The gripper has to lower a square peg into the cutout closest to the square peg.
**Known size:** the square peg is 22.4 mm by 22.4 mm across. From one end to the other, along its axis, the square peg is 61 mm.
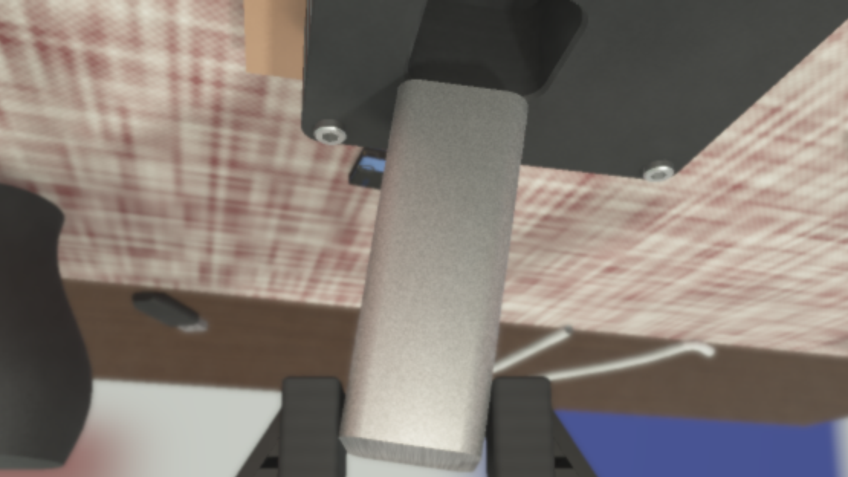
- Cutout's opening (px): [490, 49]
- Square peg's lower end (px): [459, 125]
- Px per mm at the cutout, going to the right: 6.3
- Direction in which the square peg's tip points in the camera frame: [0.15, -0.97, 0.19]
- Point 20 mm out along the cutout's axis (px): [492, 166]
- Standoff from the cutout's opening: 3 mm
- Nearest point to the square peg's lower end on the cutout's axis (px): [491, 68]
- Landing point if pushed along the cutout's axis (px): [459, 108]
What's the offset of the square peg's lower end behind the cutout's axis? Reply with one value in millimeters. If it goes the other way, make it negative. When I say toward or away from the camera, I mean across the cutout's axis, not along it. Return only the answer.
16
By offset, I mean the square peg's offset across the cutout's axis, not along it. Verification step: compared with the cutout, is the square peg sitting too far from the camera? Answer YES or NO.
YES
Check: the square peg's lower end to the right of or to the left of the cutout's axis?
Left
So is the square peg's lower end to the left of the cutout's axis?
Yes
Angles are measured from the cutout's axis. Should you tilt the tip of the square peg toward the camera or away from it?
toward
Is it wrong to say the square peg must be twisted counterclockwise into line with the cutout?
Yes
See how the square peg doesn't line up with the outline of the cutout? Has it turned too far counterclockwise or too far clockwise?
counterclockwise
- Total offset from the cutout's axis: 16 mm
